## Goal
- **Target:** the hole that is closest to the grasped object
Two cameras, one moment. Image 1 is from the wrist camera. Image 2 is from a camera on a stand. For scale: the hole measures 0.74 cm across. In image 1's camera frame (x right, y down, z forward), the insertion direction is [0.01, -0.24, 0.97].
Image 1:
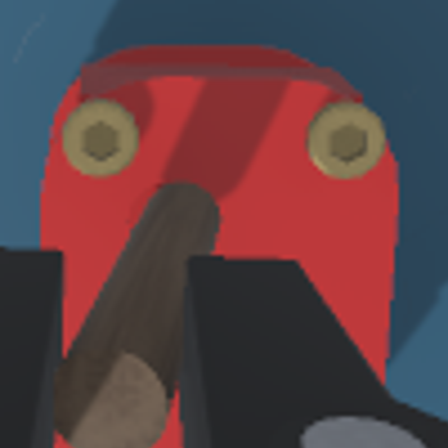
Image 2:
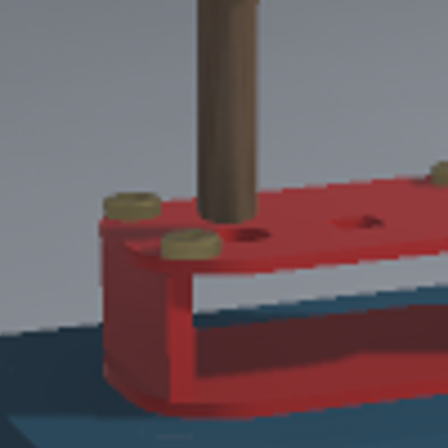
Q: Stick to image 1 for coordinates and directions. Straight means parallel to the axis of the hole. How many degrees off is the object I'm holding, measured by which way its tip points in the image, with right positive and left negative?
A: 10°
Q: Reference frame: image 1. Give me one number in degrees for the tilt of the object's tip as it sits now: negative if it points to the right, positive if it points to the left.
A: -10°
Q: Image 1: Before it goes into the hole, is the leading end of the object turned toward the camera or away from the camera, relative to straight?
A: away
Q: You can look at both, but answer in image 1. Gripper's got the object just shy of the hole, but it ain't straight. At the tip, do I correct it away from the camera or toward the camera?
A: Toward
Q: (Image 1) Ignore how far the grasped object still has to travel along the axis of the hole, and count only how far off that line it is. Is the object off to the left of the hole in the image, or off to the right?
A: It's off to the right.
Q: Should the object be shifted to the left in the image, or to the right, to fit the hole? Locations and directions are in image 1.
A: It should be shifted to the left.
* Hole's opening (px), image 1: (167, 220)
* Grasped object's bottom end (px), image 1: (182, 218)
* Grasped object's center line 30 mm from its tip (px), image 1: (131, 346)
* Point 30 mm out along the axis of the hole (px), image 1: (195, 364)
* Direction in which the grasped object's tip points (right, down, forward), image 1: [0.19, -0.20, 0.96]
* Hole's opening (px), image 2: (239, 235)
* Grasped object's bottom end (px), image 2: (227, 212)
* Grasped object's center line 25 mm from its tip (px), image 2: (228, 10)
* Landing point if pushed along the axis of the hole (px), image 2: (228, 233)
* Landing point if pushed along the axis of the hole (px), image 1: (180, 210)
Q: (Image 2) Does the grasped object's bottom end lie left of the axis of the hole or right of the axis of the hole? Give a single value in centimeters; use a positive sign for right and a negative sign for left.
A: -0.13
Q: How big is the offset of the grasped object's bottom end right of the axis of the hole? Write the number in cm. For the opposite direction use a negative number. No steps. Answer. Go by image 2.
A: -0.13
